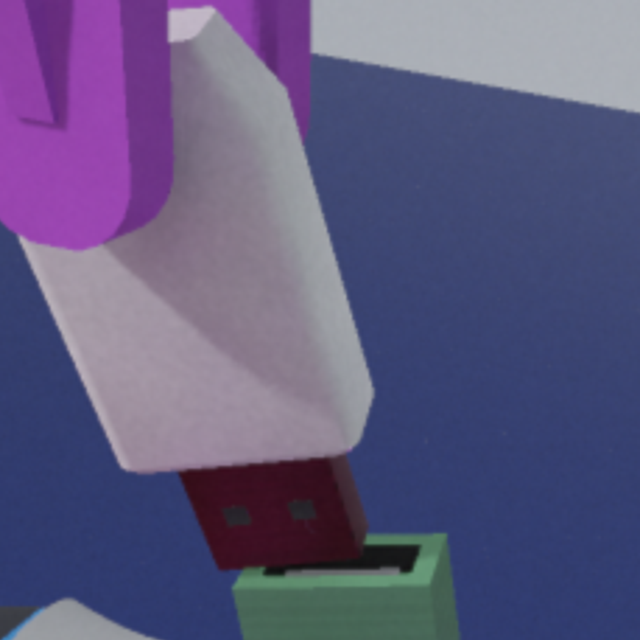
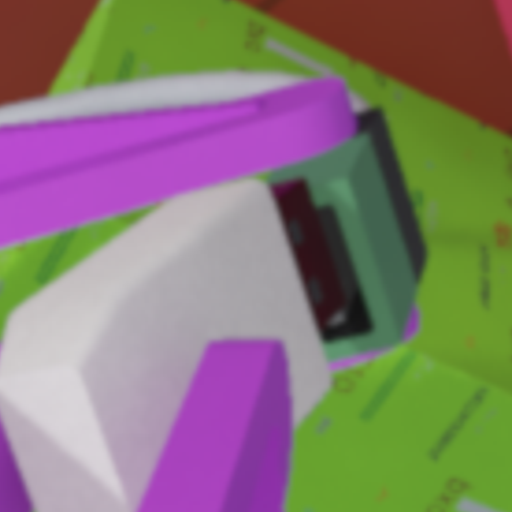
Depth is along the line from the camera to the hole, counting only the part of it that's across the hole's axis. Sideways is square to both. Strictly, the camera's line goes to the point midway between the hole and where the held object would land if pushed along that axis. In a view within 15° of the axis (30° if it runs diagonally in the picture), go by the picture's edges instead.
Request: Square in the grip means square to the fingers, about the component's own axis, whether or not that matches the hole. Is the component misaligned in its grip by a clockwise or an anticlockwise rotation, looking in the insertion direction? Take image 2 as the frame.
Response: Anticlockwise
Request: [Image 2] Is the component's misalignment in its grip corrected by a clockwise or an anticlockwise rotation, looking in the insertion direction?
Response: Clockwise
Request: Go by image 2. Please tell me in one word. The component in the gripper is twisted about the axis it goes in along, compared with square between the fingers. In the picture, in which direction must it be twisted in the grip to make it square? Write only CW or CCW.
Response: CW
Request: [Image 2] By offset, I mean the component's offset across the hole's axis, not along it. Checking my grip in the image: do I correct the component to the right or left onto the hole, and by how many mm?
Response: Right, 2.9 mm
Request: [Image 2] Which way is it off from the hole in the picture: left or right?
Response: Left
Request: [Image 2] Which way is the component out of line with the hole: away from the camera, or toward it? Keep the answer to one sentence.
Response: It is out of line toward the camera.
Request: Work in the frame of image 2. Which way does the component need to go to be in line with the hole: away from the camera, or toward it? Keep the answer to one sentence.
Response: It needs to go away from the camera.
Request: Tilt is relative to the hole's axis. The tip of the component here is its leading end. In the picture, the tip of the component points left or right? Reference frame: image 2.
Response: right
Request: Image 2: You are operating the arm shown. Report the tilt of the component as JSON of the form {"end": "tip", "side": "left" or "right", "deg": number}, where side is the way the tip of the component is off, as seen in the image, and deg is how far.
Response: {"end": "tip", "side": "right", "deg": 10}
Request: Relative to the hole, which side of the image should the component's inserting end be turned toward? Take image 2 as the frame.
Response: Left
